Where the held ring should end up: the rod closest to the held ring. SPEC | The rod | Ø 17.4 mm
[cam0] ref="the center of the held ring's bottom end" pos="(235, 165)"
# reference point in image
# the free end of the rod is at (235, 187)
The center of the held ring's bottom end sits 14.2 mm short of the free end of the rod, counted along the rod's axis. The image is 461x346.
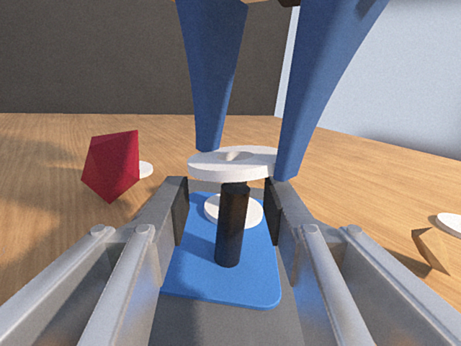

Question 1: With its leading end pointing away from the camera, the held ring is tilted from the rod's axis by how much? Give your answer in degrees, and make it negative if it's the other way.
-3
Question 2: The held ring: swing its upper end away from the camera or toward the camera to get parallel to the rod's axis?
toward
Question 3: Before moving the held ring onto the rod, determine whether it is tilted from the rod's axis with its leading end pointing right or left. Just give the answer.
right
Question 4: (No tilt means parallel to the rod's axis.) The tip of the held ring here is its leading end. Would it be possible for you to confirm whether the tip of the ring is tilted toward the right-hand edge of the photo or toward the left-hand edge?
It is tilted toward the right-hand edge.
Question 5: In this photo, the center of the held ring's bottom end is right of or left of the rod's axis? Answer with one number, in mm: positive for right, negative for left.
-1.4
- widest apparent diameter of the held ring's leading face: 97 px
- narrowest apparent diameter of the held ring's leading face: 28 px
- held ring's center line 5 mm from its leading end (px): (235, 156)
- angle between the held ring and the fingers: 12 degrees
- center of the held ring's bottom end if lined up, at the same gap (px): (238, 164)
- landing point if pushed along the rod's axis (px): (233, 188)
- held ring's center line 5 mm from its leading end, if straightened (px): (237, 156)
